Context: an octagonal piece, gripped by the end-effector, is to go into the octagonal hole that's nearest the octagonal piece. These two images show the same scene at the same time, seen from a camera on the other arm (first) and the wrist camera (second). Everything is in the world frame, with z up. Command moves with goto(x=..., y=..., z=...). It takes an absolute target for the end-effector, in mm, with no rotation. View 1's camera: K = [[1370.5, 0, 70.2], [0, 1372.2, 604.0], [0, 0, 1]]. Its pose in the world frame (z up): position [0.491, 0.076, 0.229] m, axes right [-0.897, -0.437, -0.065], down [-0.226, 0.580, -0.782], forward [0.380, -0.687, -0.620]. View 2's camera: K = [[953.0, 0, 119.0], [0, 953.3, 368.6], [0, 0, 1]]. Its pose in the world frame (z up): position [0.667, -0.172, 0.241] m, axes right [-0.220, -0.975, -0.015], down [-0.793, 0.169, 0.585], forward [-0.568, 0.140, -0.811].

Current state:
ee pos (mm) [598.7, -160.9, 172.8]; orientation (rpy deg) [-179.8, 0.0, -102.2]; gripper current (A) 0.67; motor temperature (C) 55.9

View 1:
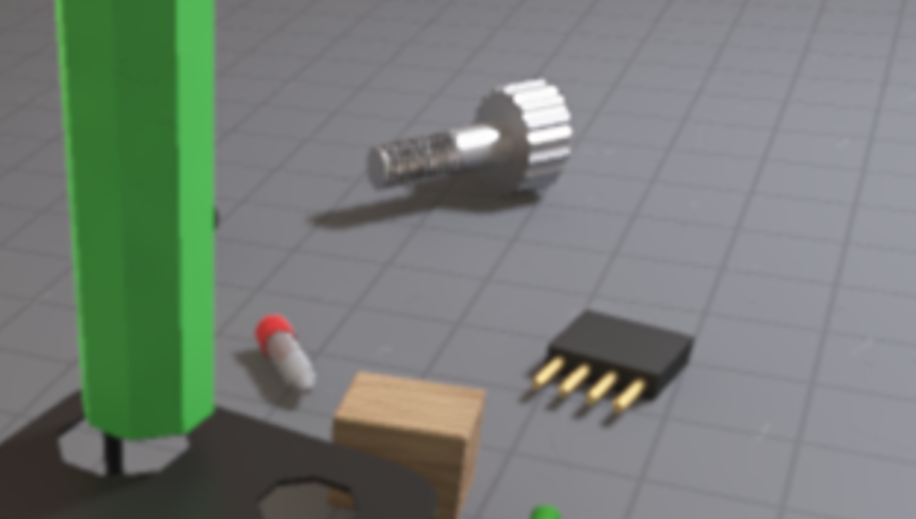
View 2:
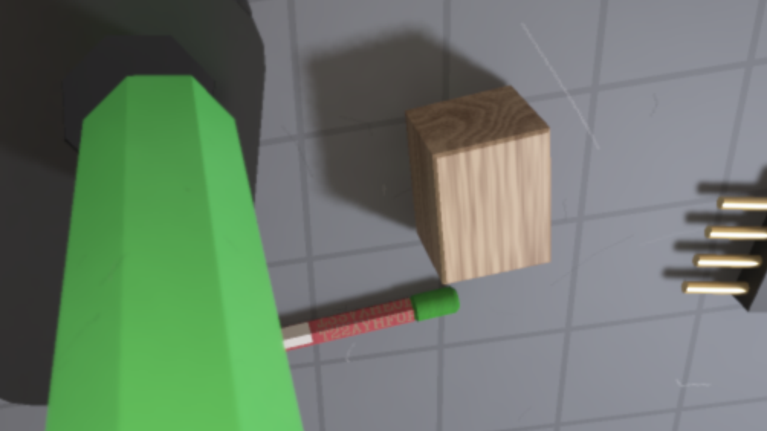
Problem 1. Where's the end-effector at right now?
[598.7, -160.9, 172.8]
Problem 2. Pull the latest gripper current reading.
0.67 A
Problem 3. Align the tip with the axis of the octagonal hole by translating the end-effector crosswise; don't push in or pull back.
goto(x=603.5, y=-158.2, z=172.8)
